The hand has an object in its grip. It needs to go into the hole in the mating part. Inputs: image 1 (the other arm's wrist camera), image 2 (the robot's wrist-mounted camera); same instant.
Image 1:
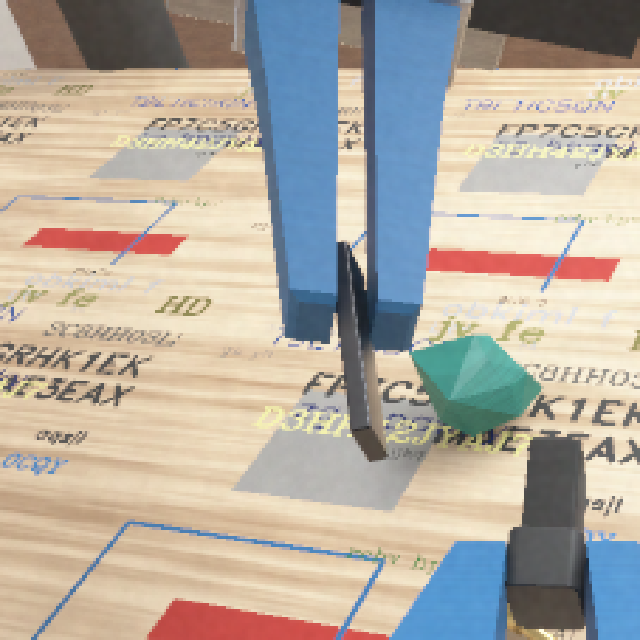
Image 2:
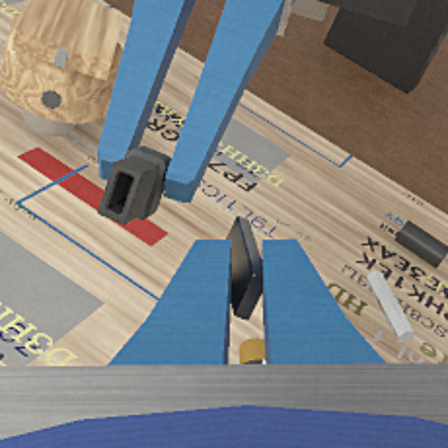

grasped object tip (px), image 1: (369, 445)
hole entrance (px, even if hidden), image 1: (559, 459)
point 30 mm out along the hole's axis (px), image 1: (574, 293)
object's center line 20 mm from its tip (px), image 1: (356, 340)
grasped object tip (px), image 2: (235, 235)
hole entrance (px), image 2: (119, 193)
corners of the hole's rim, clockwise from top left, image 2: (119, 171), (133, 177), (120, 215), (106, 209)
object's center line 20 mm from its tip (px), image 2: (242, 266)
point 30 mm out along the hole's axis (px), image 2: (74, 216)
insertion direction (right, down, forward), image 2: [0.12, -0.25, 0.96]
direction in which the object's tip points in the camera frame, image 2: [-0.11, -0.37, 0.92]
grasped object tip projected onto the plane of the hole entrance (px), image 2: (235, 234)
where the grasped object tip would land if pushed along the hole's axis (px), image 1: (369, 448)
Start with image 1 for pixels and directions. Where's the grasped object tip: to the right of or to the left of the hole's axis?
left
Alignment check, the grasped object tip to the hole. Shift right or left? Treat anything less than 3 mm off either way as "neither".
right
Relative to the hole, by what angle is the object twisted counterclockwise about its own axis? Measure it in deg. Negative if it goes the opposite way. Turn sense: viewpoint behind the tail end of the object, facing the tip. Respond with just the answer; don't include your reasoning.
-4
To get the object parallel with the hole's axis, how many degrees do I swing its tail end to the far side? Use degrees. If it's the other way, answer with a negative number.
-5
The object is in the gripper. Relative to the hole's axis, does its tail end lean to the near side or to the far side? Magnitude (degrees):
far side, 5 degrees
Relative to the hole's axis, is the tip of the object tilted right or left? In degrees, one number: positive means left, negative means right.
-14
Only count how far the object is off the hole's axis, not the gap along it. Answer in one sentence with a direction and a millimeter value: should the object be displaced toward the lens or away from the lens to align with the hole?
It should be displaced 4.8 mm toward the lens.
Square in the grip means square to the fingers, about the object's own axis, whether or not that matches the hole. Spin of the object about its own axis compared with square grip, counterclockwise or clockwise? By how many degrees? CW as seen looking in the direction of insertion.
clockwise, 26 degrees
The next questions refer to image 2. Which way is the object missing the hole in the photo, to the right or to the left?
It's missing it to the right.
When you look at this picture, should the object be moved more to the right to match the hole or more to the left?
left
